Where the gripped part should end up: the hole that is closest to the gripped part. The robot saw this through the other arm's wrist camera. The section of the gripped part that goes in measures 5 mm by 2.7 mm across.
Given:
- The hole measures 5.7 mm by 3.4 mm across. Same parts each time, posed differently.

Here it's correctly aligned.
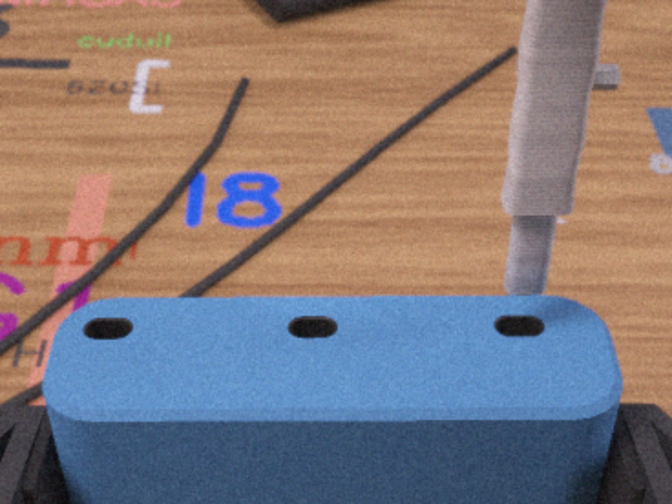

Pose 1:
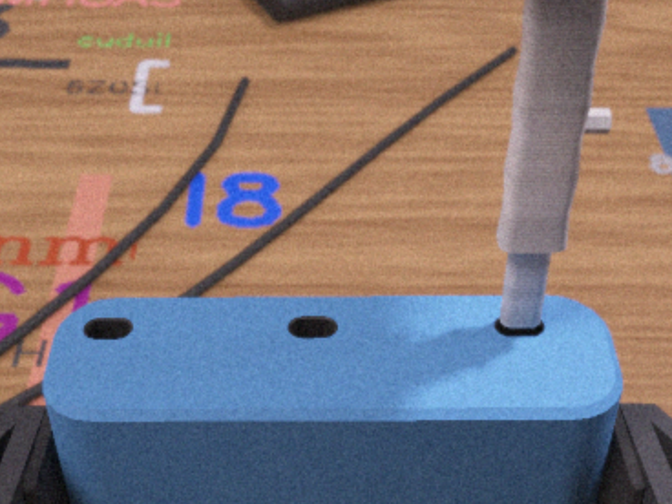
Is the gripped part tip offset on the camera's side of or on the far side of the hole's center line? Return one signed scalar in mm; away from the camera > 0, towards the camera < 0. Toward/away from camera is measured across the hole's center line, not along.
+0.1

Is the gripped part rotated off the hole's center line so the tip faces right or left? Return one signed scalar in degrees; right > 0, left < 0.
0

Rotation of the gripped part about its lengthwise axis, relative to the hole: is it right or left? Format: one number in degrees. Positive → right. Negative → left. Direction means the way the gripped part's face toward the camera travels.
0

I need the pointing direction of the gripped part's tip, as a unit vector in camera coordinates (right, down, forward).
[0.02, 0.76, 0.65]

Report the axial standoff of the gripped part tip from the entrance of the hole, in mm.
0.8 mm

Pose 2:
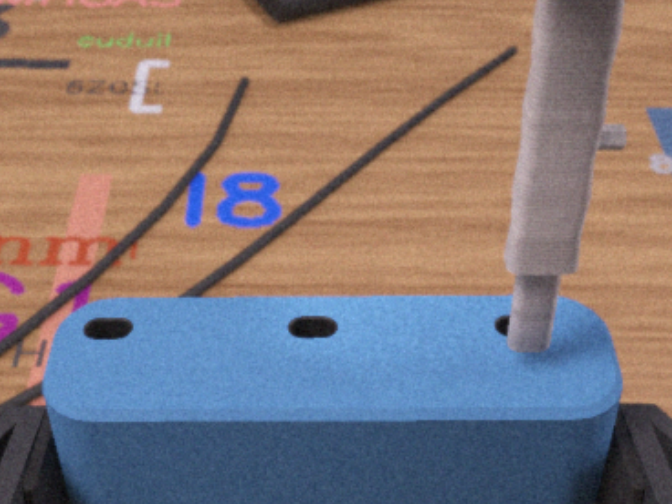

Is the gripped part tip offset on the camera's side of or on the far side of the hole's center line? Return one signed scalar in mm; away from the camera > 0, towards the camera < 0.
-6.3

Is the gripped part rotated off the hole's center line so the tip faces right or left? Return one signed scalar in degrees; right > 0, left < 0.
0

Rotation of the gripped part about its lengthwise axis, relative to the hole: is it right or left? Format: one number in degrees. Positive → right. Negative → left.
0

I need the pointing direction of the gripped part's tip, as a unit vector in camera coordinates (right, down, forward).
[0.02, 0.76, 0.65]

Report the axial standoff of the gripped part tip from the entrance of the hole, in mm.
3.1 mm
